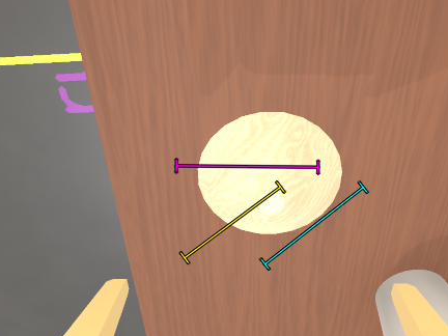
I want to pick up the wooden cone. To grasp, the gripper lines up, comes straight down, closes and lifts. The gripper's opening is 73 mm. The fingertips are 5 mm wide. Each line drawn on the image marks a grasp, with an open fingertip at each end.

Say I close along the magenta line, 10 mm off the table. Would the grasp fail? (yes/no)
yes
